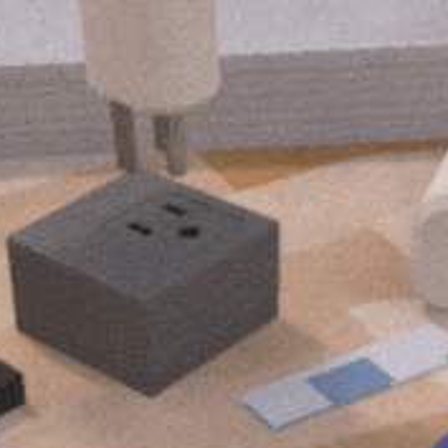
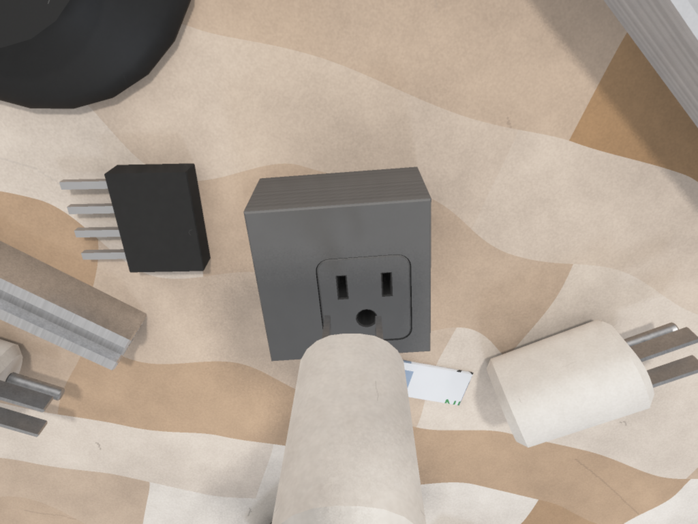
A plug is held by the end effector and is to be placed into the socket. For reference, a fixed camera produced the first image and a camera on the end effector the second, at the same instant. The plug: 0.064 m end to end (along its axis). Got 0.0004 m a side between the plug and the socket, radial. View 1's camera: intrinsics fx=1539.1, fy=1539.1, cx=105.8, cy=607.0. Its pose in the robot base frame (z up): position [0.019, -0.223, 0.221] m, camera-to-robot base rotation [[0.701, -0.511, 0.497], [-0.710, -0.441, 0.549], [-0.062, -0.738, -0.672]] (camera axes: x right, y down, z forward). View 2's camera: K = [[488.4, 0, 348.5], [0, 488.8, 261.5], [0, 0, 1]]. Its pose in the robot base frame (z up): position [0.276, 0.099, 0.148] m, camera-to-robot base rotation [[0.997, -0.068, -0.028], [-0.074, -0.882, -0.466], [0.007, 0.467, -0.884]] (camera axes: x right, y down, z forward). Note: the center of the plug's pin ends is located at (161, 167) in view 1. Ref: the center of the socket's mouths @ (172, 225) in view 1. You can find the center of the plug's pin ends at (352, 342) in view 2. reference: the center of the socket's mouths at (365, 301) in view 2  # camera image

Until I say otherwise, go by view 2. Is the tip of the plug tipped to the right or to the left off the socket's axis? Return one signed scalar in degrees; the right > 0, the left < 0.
+1

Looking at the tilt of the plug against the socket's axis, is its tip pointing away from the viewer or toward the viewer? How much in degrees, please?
3 degrees away

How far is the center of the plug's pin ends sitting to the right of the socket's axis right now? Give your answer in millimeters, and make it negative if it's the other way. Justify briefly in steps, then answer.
Tip at (352, 342), socket at (365, 301)
Gap along the axis ≈ 17.7 mm
Pushed straight in, it lands at (352, 305)
Its miss has a component of 13.7 px to the left
Scale that way ≈ 3.46 px/mm
Offset = 13.7 / 3.46 = 4.0 mm
=> -4.0

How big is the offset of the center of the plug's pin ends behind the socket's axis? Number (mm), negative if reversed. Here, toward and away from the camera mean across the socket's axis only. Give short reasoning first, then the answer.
View 2: tip at (352, 342), socket at (365, 301)
View 1: tip at (161, 167), socket at (172, 225)
Let g be the gap along the axis, d the offset away from view 2's camera, and s the offset to the right in view 2
s ≈ -4.0 mm
In view 2 it looks 10.3 mm out along the axis: 0.54 g + 0.84 d + 0.02 s = 10.3
In view 1 it looks 13.8 mm out along the axis: 0.88 g - 0.34 d + 0.33 s = 13.8
Solving: g = 17.6 mm, d = 1.1 mm
=> +1.1

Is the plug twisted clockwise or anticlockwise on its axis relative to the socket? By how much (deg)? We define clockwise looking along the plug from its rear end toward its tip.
4 degrees clockwise

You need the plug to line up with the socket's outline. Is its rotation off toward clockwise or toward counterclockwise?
It's off toward clockwise.
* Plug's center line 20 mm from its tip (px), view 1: (154, 88)
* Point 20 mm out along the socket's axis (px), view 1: (169, 151)
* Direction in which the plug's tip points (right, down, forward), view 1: [0.11, 0.75, 0.65]
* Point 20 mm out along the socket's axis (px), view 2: (368, 344)
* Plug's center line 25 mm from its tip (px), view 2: (351, 410)
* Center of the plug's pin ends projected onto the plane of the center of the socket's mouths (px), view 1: (164, 232)

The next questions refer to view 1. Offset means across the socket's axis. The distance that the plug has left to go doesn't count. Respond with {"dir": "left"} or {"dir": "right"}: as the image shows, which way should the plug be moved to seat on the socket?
{"dir": "right"}

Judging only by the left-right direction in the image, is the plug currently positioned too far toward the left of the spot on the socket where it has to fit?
Yes
